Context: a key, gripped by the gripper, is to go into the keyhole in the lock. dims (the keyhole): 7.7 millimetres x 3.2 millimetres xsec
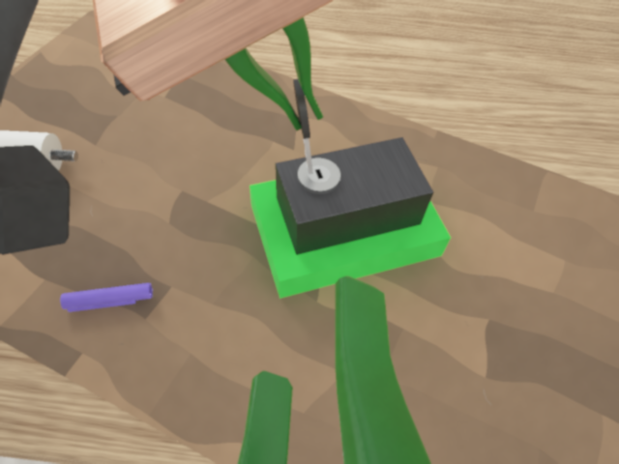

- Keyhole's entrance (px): (319, 174)
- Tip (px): (310, 173)
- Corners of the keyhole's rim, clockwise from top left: (314, 169), (319, 168), (323, 178), (318, 179)
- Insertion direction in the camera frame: [-0.04, 0.55, 0.83]
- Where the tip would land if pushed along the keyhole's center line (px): (310, 176)
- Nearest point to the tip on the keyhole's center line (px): (319, 170)
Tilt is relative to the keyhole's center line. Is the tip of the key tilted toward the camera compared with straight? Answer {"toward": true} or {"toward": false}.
{"toward": true}
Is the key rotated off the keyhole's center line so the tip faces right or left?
Right
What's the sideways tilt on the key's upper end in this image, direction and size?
Left, 8°
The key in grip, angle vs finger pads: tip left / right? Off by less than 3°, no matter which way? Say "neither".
Left
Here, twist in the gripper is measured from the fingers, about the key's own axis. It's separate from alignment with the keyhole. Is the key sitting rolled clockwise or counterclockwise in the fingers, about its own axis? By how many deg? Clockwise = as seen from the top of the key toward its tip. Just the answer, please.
Clockwise, 5°
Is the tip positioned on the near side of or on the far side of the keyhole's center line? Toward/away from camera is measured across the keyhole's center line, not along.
Near side
